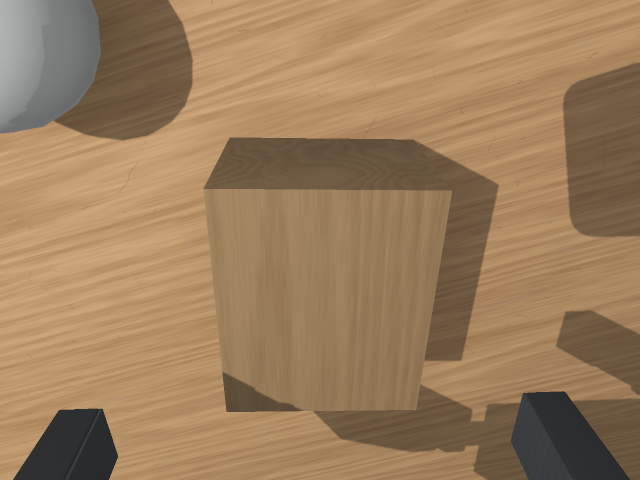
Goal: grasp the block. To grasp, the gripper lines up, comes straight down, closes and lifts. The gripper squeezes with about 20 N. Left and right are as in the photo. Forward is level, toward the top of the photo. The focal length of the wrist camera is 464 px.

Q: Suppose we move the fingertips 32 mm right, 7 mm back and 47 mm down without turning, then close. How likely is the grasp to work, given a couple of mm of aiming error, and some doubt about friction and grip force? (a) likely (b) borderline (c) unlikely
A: c
